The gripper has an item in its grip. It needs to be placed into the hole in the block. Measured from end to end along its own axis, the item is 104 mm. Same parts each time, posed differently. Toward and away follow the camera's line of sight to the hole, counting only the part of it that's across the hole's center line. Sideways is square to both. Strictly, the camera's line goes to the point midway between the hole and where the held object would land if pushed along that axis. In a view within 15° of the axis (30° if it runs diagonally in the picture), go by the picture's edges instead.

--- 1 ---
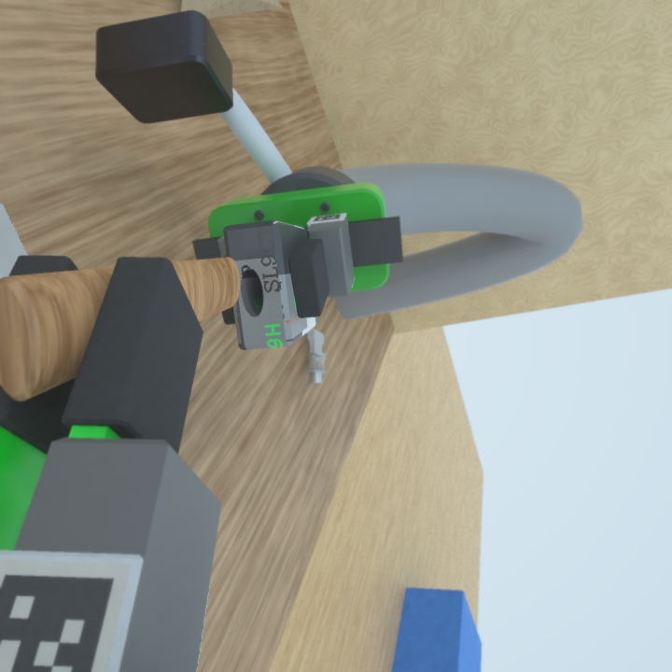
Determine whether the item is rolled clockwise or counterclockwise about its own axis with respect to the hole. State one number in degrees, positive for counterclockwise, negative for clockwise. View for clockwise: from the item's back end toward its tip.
-7
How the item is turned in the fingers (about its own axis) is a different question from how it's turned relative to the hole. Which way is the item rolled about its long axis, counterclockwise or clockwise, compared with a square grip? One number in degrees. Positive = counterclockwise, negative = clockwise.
0
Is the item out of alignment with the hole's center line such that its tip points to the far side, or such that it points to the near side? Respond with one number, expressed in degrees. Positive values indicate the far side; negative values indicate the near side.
+4
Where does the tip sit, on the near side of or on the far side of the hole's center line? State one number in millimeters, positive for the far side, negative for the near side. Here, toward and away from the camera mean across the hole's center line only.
+3.0
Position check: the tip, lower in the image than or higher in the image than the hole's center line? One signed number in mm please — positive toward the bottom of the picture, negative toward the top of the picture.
-5.2
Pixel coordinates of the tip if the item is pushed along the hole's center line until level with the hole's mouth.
[241, 280]

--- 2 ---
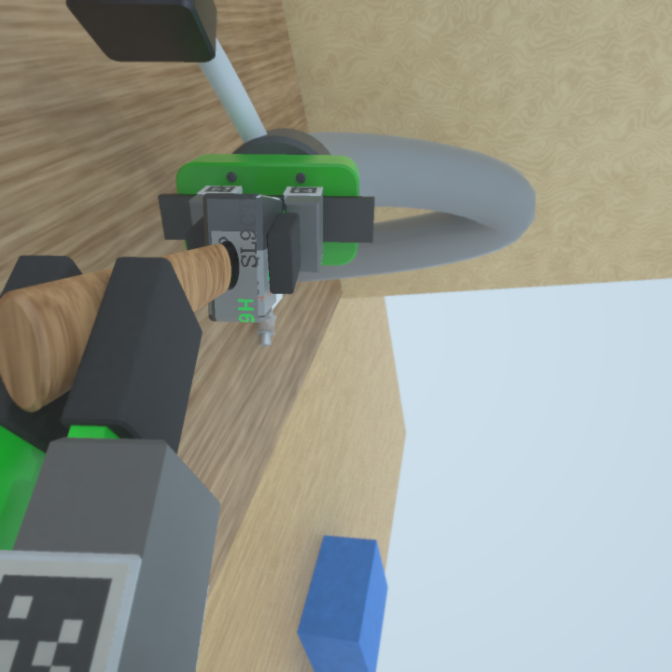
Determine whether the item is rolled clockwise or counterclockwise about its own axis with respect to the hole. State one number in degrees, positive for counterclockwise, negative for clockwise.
0
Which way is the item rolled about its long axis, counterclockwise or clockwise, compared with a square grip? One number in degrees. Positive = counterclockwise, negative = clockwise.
0
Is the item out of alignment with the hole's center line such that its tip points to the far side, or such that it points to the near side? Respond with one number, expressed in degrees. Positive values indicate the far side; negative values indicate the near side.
0
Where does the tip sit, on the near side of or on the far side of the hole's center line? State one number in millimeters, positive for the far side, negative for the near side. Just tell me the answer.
0.0
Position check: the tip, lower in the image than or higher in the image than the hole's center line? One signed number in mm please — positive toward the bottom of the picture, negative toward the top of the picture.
0.0
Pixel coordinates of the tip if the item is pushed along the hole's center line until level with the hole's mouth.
[228, 265]

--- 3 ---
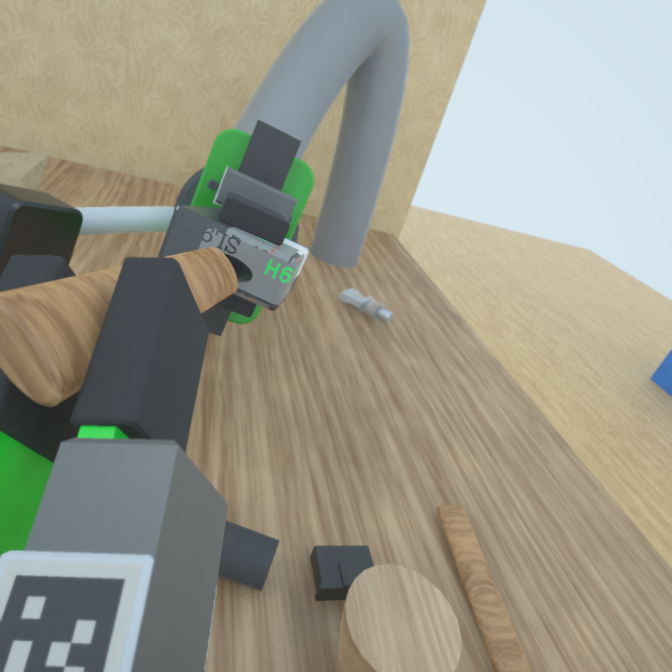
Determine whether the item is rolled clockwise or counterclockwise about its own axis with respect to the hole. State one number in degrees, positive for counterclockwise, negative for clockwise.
-38
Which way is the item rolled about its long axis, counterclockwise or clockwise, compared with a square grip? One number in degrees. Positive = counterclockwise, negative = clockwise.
+28
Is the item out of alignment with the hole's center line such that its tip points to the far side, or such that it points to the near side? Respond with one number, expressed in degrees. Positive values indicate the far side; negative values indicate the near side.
0
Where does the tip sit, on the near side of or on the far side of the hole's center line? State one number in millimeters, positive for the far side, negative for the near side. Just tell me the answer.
+0.3
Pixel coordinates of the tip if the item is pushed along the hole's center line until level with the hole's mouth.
[227, 267]
